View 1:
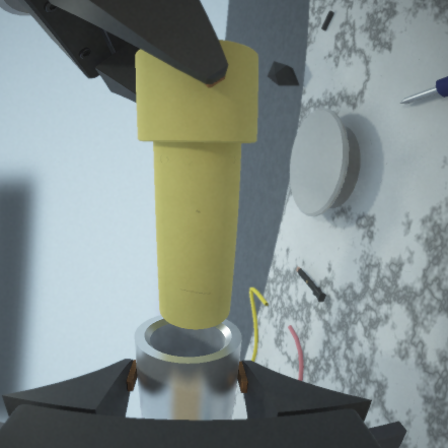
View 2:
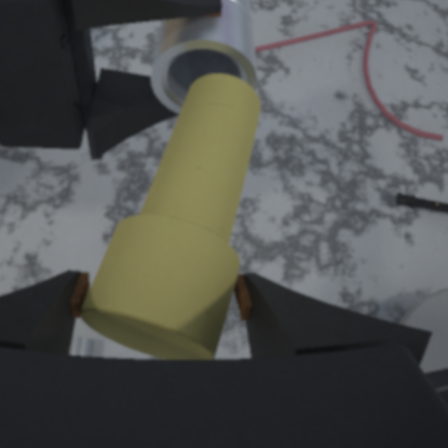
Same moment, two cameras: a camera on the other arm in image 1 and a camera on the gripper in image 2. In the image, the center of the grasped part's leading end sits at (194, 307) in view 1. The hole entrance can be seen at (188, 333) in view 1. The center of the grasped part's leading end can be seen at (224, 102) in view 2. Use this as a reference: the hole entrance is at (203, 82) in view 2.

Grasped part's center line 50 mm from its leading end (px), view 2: (188, 216)

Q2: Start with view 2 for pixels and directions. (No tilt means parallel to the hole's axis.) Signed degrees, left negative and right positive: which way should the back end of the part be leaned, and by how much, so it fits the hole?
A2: +11.2°

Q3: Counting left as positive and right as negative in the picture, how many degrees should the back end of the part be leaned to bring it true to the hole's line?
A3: -11.2°
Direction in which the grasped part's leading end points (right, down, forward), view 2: [0.33, -0.74, 0.59]

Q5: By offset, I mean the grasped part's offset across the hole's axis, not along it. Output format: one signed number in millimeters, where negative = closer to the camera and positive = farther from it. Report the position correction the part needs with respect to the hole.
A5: -3

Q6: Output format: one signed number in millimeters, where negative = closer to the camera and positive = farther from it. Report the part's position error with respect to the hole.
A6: 3
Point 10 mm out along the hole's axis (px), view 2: (202, 101)
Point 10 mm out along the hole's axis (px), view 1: (188, 309)
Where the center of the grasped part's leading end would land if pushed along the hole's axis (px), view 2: (224, 89)

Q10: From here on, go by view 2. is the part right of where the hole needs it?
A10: yes
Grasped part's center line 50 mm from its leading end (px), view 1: (197, 175)
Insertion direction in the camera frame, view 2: [0.14, -0.77, 0.62]
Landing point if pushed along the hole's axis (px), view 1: (194, 324)
